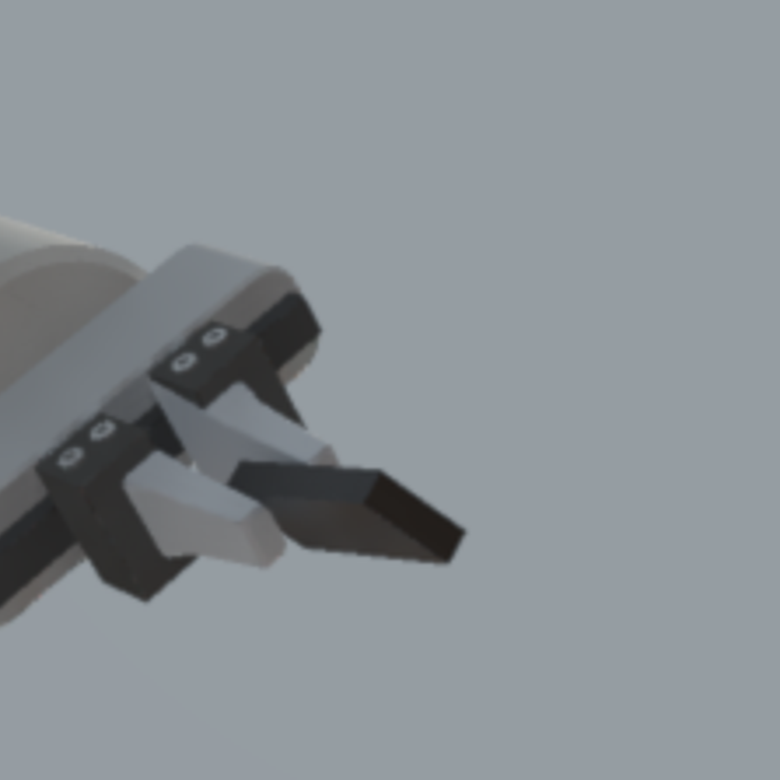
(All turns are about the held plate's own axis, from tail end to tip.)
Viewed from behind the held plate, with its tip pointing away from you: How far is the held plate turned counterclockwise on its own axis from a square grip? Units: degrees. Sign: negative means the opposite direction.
-20
